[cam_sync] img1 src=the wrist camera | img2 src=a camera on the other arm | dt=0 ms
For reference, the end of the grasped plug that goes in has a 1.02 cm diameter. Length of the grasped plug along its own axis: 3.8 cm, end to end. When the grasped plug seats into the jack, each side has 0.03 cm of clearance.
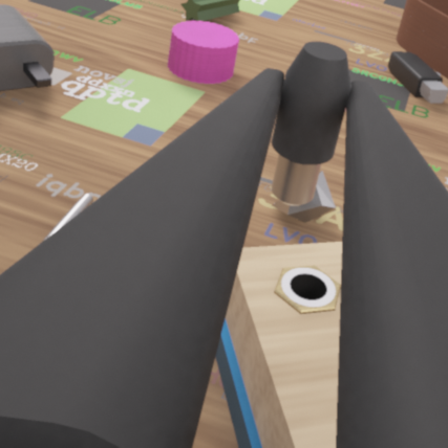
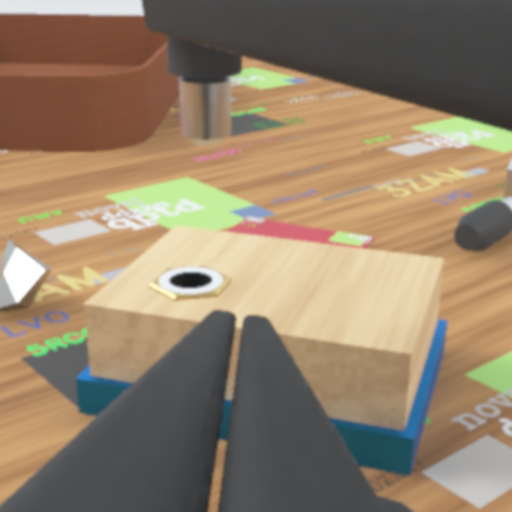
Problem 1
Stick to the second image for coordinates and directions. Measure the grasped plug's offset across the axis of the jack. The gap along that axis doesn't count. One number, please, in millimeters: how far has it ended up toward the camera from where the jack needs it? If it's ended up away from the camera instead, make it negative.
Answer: +20 mm
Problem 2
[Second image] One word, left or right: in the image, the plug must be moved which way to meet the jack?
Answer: left
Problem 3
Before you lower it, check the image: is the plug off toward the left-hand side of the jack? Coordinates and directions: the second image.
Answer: No
